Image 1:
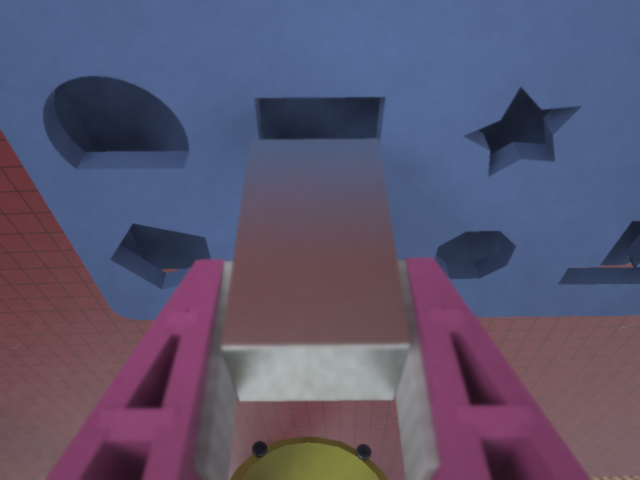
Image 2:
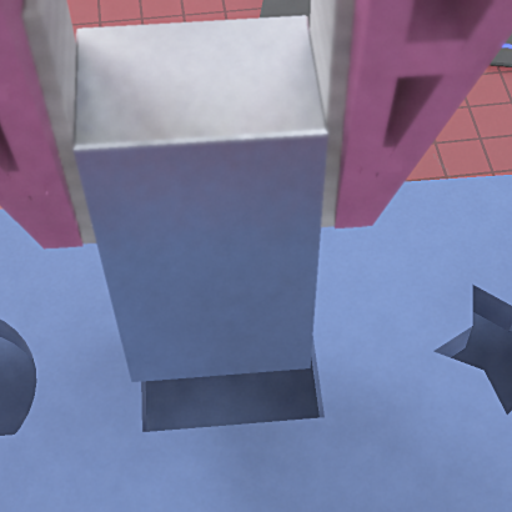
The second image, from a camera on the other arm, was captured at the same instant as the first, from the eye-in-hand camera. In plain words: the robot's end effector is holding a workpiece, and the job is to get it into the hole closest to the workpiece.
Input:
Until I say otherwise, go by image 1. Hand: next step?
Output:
Shift the workpiece 1.2 mm right. Then guide it straight in.
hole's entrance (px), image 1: (319, 137)
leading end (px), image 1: (314, 173)
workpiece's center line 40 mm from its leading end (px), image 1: (315, 365)
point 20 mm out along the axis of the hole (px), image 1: (321, 204)
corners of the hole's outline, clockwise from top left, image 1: (254, 97), (385, 96), (376, 171), (263, 172)
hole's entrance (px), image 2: (229, 367)
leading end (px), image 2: (217, 323)
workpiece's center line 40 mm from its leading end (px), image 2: (197, 90)
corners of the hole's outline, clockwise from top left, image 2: (139, 320), (309, 307), (324, 417), (142, 432)
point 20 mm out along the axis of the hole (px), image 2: (223, 284)
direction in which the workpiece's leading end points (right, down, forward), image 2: [-0.01, 0.52, 0.85]
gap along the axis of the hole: 11.4 mm
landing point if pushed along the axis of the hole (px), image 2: (221, 367)
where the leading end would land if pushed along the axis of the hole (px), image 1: (314, 137)
